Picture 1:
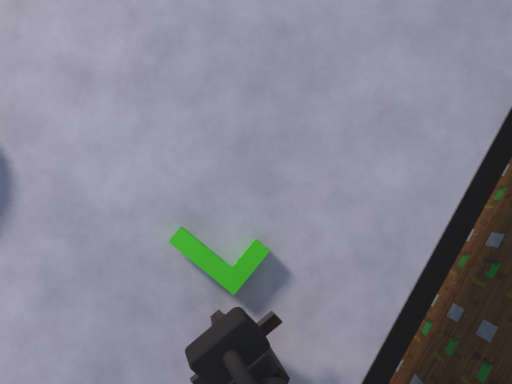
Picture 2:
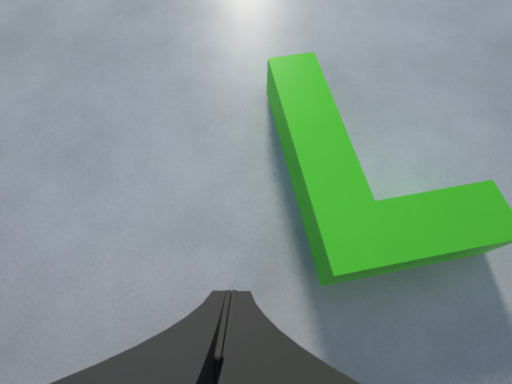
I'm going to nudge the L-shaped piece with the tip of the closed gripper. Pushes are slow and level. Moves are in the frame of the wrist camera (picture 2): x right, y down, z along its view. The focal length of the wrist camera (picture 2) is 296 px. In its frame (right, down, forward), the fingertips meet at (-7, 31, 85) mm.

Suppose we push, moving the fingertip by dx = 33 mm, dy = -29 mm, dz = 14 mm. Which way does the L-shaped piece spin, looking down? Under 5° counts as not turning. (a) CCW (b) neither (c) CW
a
